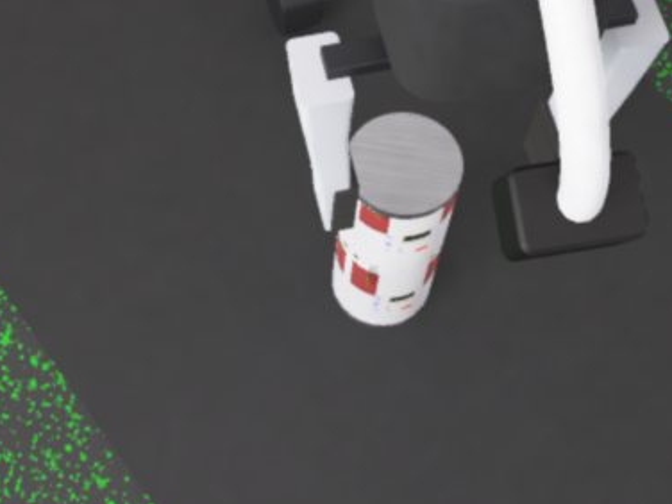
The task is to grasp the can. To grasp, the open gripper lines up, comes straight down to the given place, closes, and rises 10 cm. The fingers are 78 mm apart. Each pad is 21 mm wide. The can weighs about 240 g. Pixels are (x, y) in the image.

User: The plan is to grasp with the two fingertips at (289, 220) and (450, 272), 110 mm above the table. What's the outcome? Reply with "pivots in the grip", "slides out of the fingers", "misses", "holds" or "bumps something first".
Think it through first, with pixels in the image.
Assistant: Way in: clear.
The fingers overlap it by 24 mm from their tips.
They meet a corner or a slope.
That's too steep for friction to hold.
Answer: slides out of the fingers
